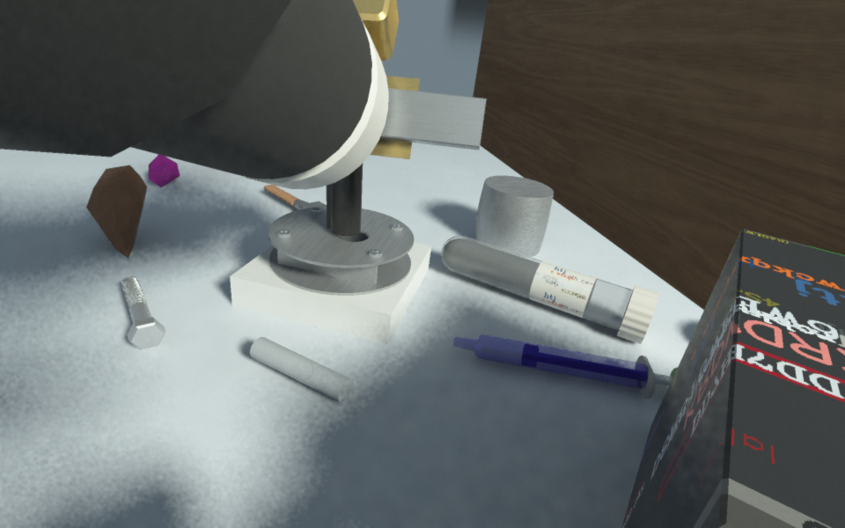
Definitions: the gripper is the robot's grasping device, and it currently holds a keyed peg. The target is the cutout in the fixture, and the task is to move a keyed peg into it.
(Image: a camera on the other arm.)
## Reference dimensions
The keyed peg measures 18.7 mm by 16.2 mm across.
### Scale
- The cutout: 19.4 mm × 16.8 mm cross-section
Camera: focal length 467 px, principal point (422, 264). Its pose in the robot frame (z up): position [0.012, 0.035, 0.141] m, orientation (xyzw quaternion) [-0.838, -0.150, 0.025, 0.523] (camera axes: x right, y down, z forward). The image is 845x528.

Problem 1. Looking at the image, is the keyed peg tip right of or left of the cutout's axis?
Left

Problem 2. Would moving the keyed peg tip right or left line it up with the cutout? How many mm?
Right, 4 mm

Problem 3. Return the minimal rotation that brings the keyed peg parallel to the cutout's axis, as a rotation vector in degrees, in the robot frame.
[-1, 1, 0]

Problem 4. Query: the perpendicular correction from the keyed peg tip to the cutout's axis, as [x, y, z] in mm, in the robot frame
[4.1, 0.1, 0.0]

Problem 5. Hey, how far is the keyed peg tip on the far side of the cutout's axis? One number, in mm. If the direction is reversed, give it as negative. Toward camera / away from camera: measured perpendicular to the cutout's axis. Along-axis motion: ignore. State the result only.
1

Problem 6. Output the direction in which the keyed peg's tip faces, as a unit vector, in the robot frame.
[0.03, 0.01, -1.00]
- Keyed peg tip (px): (346, 230)
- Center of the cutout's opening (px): (352, 234)
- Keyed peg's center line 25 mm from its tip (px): (346, 186)
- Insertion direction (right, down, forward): [-0.12, 0.89, 0.45]
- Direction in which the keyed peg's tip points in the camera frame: [-0.09, 0.89, 0.46]
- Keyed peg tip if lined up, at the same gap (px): (352, 231)
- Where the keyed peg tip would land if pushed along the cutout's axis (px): (345, 233)
